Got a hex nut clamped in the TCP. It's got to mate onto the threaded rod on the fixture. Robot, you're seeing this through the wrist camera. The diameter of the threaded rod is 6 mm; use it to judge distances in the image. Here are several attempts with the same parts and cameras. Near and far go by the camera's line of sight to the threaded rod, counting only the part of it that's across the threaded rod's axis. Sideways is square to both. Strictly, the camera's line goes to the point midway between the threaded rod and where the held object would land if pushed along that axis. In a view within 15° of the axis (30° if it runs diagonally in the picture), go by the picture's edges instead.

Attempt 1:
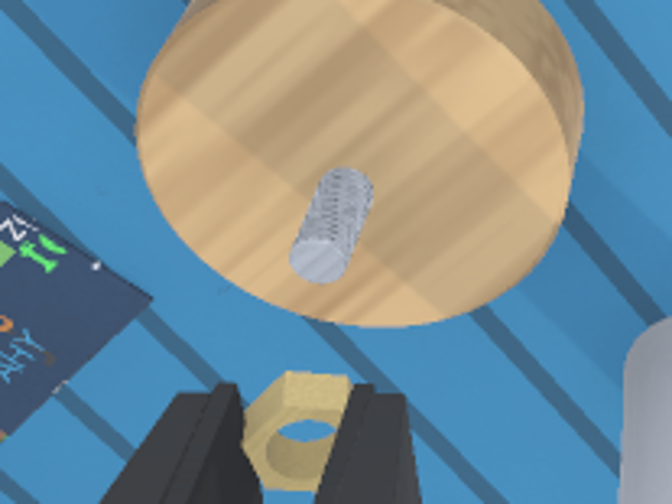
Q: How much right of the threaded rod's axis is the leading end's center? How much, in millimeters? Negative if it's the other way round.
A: 4.2
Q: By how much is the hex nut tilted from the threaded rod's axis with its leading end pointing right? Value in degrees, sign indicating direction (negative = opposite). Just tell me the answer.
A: -11.2
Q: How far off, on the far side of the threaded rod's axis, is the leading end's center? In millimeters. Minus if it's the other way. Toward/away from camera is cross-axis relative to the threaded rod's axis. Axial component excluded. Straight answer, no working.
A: 2.2
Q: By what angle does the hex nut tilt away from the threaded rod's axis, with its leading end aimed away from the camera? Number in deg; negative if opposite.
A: 8.3

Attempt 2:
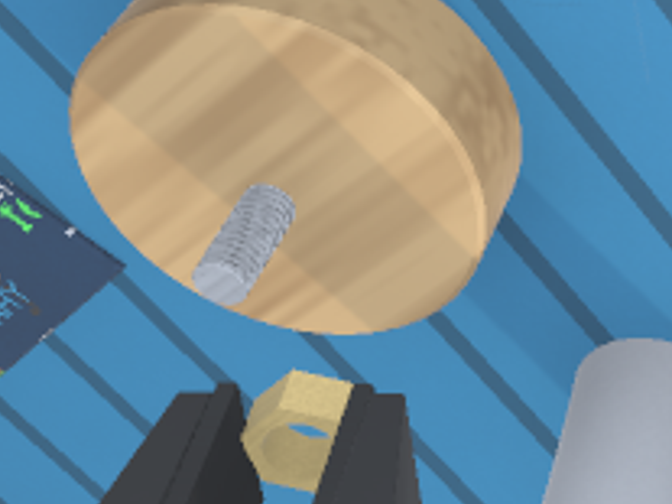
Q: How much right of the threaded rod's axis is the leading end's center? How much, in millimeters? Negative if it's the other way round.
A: 13.9
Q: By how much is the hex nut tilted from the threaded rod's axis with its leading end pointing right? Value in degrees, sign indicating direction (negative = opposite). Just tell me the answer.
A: -5.4
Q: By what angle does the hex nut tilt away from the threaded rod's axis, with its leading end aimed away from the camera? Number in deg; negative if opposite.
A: 8.7

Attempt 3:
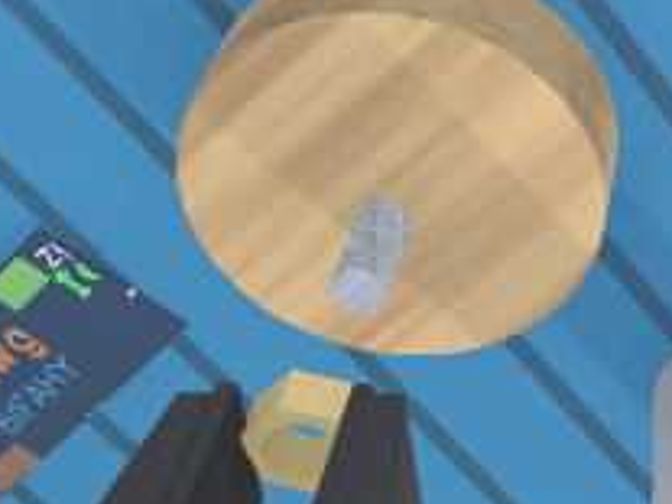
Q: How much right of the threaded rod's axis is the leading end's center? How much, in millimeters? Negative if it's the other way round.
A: 0.0
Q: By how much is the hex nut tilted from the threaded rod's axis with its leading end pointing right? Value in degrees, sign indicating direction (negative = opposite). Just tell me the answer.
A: 0.0
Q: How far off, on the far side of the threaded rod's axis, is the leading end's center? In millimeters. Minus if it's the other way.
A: 0.0
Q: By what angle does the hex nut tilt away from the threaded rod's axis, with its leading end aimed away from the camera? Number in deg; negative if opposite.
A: 0.0

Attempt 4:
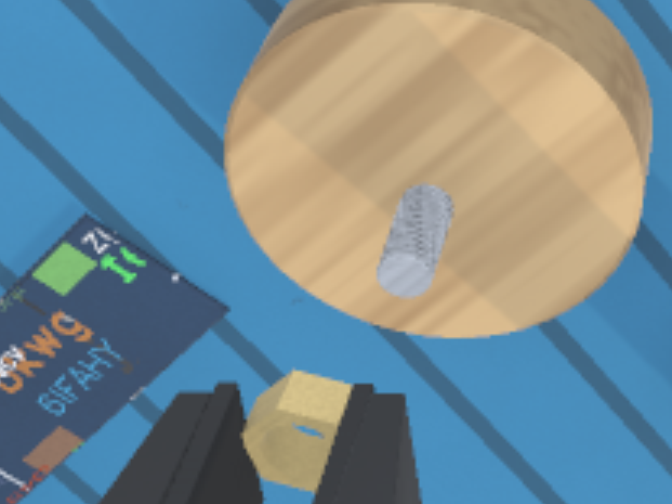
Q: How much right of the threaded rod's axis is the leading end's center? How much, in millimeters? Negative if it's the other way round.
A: -3.7
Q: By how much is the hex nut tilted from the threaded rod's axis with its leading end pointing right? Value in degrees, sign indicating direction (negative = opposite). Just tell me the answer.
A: 2.7
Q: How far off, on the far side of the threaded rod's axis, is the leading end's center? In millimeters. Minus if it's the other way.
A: -0.3
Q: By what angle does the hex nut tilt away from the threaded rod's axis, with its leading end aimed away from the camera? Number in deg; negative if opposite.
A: -2.3

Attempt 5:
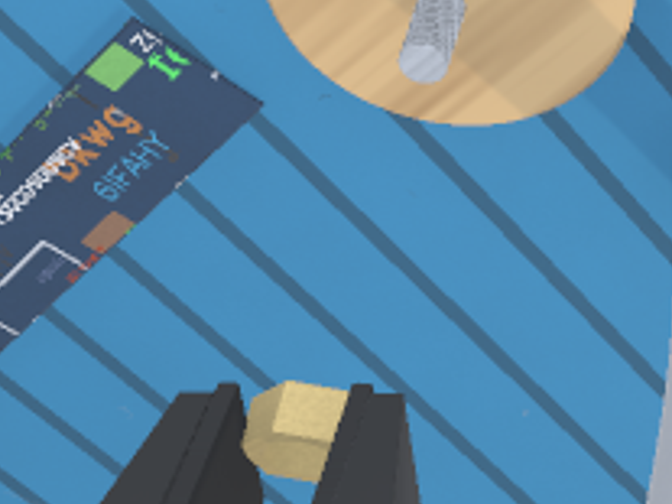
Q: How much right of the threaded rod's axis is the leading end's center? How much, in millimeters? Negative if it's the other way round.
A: 0.0
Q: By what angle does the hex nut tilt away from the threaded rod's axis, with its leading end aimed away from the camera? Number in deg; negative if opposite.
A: -14.1

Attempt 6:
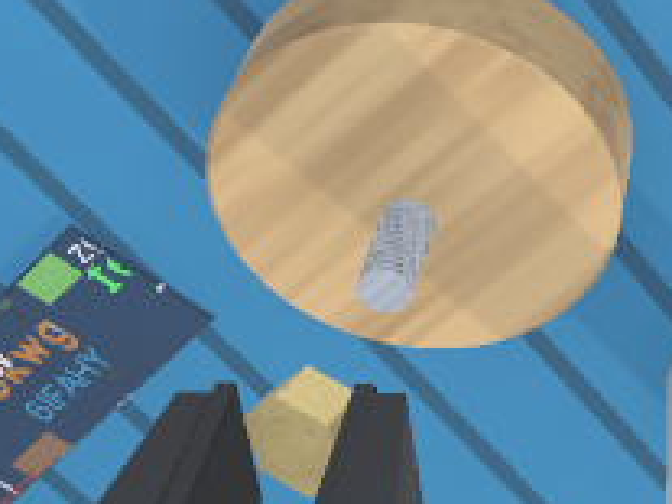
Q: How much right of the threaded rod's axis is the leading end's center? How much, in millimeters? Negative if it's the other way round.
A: -1.5
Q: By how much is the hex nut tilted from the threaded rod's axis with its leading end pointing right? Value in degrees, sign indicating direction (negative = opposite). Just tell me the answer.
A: 21.0
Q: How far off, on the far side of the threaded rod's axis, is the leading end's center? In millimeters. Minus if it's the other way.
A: -4.0

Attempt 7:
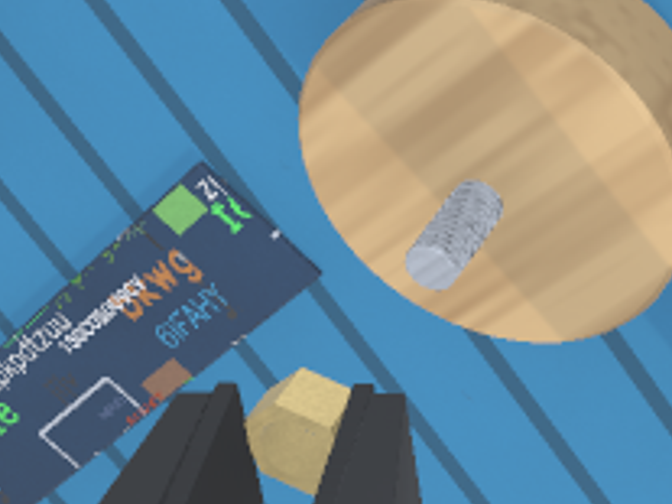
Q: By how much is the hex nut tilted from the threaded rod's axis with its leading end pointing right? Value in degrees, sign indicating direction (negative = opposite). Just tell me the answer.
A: 0.1
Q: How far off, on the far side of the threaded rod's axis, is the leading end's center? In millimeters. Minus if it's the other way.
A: -0.3
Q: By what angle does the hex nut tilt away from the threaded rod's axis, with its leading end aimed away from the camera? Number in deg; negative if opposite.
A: 0.2

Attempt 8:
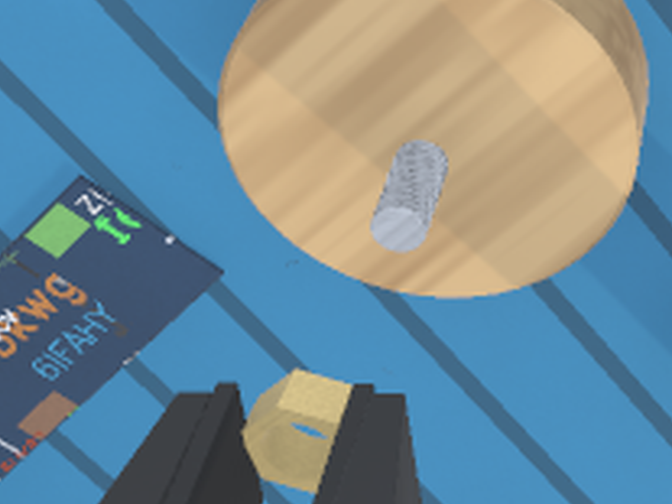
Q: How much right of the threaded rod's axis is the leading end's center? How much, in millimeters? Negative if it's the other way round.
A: -1.5
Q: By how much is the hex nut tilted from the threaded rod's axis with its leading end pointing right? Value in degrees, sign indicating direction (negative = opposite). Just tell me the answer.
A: 4.2
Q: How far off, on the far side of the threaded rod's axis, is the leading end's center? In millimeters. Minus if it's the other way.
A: 3.9
